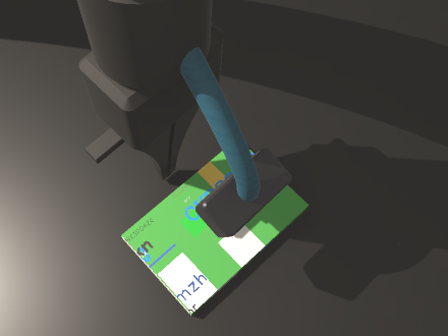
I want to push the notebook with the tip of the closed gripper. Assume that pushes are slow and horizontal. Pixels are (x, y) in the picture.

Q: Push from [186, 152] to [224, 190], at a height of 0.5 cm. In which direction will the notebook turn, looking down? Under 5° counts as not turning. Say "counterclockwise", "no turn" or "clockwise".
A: clockwise
